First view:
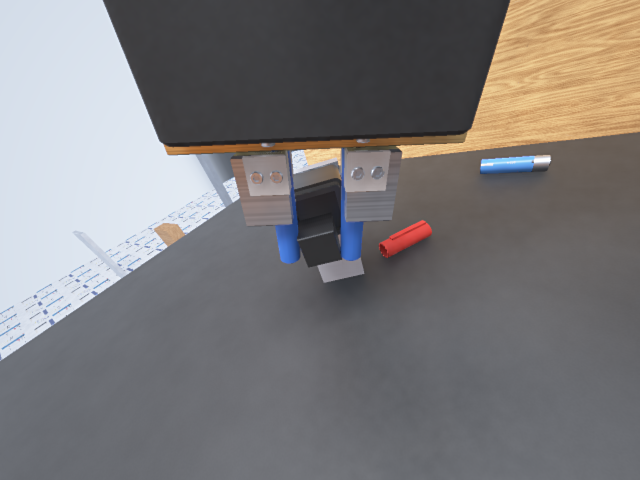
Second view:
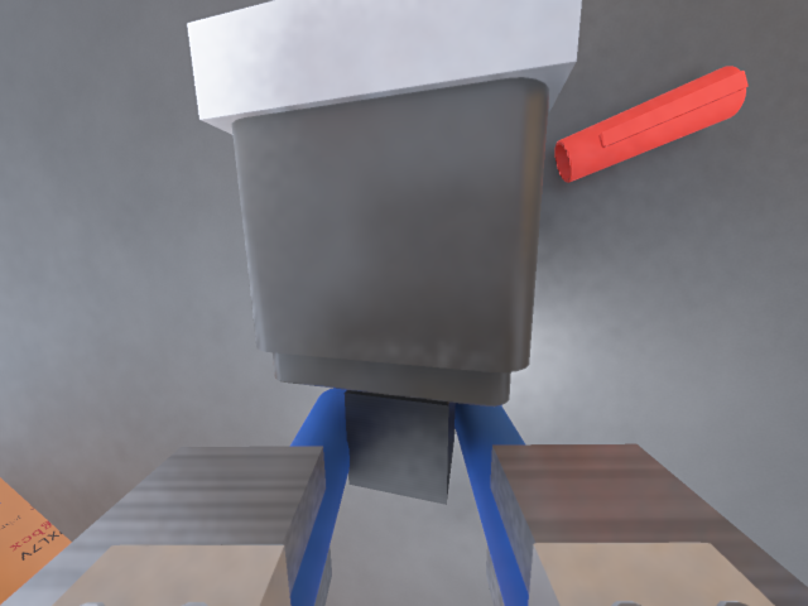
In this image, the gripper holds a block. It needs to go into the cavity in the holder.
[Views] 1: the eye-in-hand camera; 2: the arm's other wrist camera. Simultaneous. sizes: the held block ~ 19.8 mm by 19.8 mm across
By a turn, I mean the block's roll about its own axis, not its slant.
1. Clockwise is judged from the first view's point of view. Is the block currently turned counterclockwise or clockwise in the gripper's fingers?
counterclockwise
